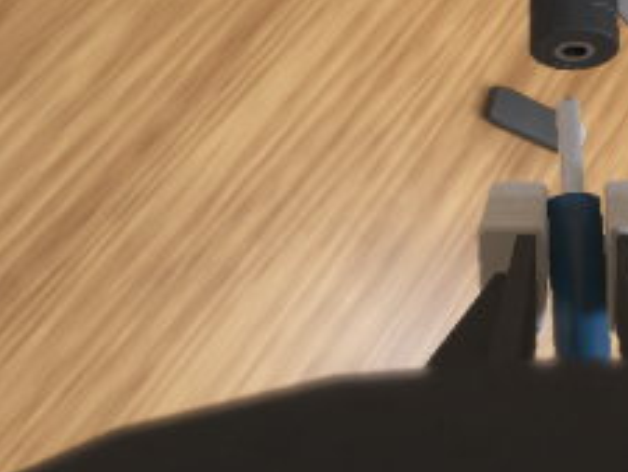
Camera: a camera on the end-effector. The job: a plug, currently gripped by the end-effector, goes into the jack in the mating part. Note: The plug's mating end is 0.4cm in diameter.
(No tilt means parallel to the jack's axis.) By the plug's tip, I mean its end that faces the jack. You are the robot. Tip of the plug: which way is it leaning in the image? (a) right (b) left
b
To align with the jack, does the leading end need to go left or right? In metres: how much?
right, 0.0014 m
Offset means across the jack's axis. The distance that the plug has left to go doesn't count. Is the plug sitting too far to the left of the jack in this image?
Yes
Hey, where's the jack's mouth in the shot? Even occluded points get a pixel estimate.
(574, 51)
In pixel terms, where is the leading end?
(567, 100)
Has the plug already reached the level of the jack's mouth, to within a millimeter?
no
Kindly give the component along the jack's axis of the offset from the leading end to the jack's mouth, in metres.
0.0080 m
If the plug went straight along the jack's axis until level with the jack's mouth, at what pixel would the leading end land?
(566, 57)
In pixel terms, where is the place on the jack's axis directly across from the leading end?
(575, 94)
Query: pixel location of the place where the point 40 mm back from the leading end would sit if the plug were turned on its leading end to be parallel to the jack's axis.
(573, 334)
